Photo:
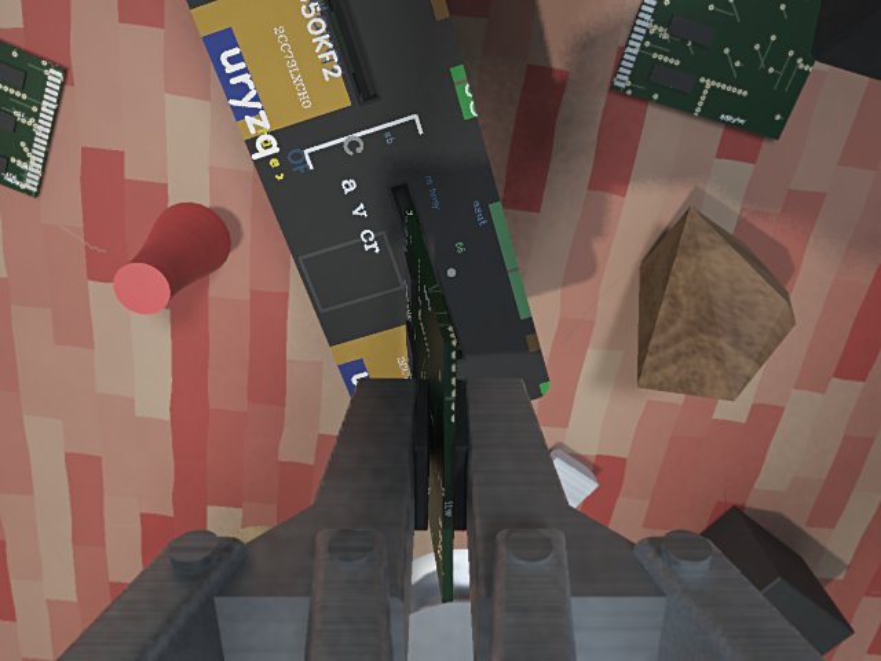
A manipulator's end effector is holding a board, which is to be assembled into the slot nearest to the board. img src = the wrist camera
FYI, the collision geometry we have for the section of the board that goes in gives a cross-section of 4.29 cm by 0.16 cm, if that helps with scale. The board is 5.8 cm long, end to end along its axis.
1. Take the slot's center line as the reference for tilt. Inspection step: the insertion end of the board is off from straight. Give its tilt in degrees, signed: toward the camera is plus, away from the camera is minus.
2°
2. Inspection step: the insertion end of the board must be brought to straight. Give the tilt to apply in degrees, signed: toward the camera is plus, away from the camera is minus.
-2°
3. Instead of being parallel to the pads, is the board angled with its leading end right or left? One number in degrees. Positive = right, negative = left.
-7
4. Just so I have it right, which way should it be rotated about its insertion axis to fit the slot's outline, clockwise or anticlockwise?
Anticlockwise
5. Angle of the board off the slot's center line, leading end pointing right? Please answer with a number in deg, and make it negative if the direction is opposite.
-6
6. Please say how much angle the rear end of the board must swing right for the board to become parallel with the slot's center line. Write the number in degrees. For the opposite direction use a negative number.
-6
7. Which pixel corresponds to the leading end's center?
[410, 308]
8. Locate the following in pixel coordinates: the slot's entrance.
[429, 278]
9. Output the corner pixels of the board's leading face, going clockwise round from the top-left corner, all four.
[404, 208], [412, 208], [415, 395], [408, 396]
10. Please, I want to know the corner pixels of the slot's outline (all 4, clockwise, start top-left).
[390, 188], [406, 183], [464, 359], [449, 363]
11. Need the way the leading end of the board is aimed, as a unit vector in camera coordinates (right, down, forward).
[-0.13, -0.44, 0.89]
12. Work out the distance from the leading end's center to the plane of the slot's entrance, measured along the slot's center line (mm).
18
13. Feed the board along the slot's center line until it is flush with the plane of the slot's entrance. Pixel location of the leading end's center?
[411, 278]
